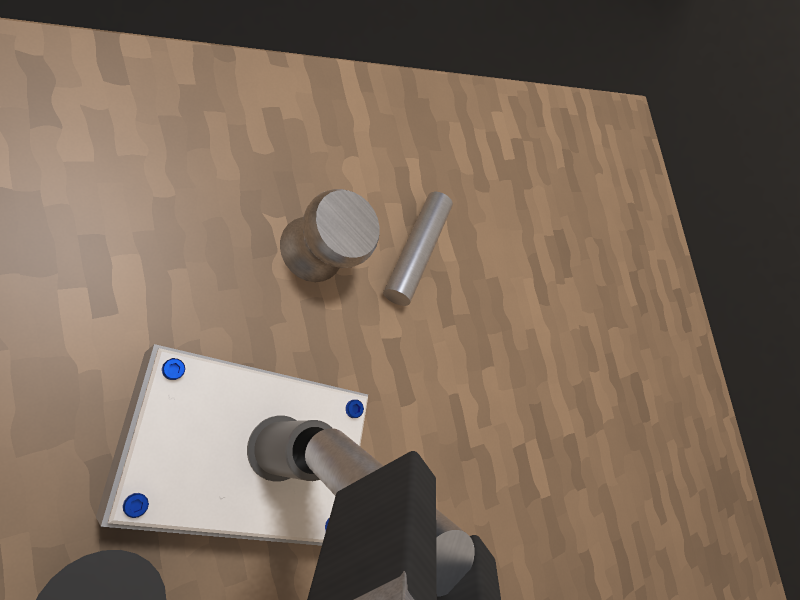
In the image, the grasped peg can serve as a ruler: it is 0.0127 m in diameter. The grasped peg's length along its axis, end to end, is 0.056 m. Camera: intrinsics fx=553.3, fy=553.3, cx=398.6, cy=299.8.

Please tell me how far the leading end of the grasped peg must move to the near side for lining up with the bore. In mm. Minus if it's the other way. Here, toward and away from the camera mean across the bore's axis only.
0

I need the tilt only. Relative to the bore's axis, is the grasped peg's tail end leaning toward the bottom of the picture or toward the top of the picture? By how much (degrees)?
19.2 deg down
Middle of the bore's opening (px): (314, 450)
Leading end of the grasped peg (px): (327, 451)
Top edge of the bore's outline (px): (316, 426)
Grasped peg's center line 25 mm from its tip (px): (369, 490)
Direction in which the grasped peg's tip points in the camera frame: [-0.50, -0.13, 0.85]
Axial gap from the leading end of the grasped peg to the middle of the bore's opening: 9 mm
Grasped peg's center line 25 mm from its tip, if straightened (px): (372, 454)
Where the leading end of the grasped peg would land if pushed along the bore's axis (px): (314, 450)
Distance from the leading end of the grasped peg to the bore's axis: 0 mm
